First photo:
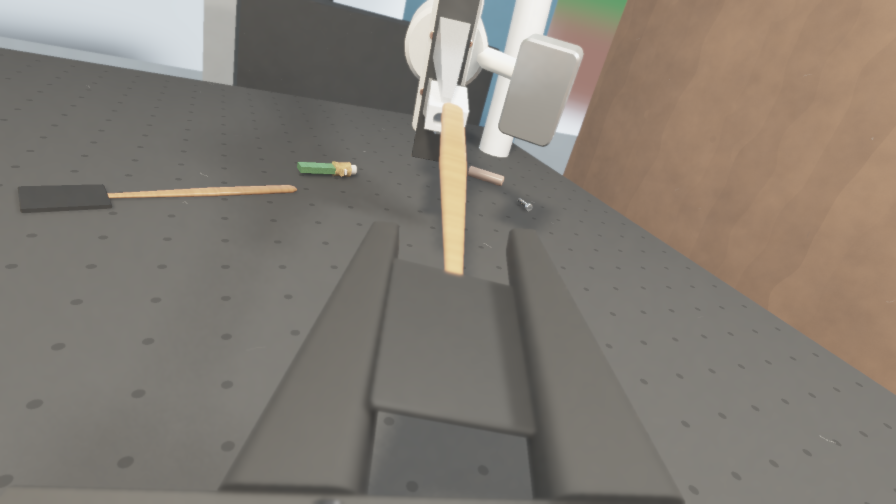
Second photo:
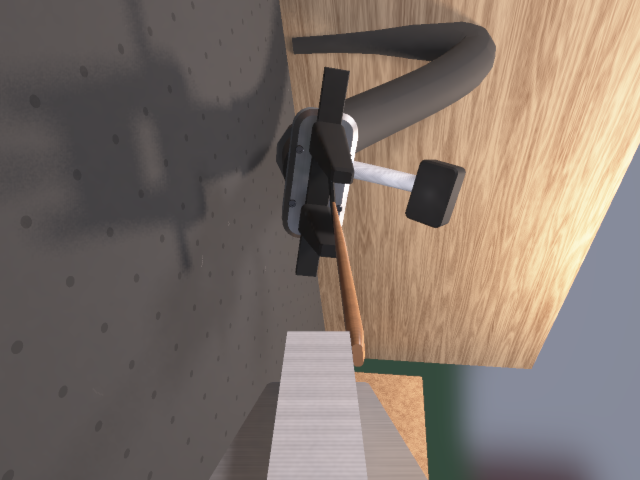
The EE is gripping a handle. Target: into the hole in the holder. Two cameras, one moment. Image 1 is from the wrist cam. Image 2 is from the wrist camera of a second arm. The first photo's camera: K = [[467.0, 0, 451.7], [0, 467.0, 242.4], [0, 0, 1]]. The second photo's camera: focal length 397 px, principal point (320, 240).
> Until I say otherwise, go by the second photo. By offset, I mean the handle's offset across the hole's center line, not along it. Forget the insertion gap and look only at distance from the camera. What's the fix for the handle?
Move it away from the camera.

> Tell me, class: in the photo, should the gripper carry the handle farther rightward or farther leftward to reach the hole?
It should carry it farther leftward.

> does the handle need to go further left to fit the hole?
yes
